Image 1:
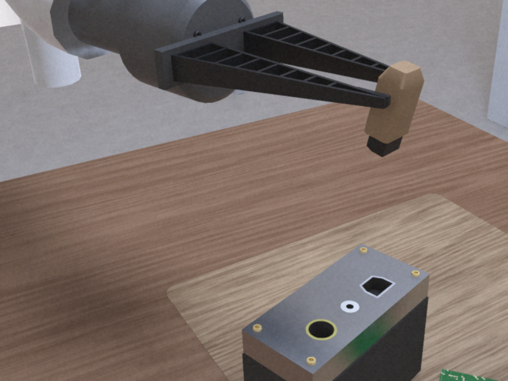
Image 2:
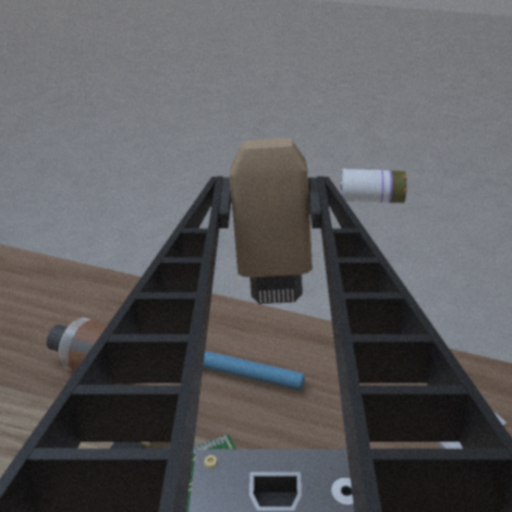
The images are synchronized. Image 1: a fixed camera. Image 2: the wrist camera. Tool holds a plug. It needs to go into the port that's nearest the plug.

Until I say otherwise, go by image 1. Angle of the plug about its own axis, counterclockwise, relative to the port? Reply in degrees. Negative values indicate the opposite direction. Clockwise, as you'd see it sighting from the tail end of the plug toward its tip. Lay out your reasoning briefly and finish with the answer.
Across its tip, its midline runs from [372, 143] to [390, 153]
Matched to the port, that would run from [372, 143] to [390, 153]
So it's rolled about 0°
Final answer: 0
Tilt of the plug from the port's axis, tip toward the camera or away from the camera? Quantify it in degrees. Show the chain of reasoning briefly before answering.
Tip at [381, 148]
30 mm back along its center line: [397, 91]
If it were straight, that would be at [384, 88]
The difference has a component of 1.3 px toward the camera
At about 0.79 px/mm, that's 1.3 / 0.79 = 1.6 mm
Its tail end leans asin(1.6 / 30) = 3° that way, so its tip points away from the camera
Final answer: 3 deg away
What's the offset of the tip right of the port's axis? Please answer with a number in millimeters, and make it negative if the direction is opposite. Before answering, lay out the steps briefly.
Tip at [381, 148], port at [376, 285]
Gap along the axis ≈ 81.3 mm
Pushed straight in, it lands at [373, 284]
Its miss has a component of 2.4 px left
Scale that way ≈ 1.89 px/mm
Offset = 2.4 / 1.89 = 1.3 mm
Final answer: -1.3
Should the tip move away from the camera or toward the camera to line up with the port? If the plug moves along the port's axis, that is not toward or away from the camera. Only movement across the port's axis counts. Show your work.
Image 1: tip at [381, 148], port at [376, 285]
Image 2: tip at [276, 294], port at [275, 490]
Let g be the gap along the axis, d the offset away from image 1's camera, and s the offset to the right in image 1
s ≈ -1.3 mm
In image 1 it looks 65.1 mm out along the axis: 0.8 g + 0.61 d = 65.1
In image 2 it looks 47.5 mm out along the axis: 0.6 g - 0.45 d + 0.67 s = 47.5
Solving: g = 81.0 mm, d = 0.5 mm
Final answer: Toward
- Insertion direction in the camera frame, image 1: [0.05, 0.87, 0.49]
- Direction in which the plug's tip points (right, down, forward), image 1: [-0.14, 0.81, 0.56]
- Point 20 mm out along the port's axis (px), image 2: [275, 448]
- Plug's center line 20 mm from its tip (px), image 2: [272, 225]
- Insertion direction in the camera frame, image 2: [0.00, 0.90, 0.44]
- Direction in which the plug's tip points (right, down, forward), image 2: [0.06, 0.97, 0.25]
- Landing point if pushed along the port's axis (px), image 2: [275, 494]
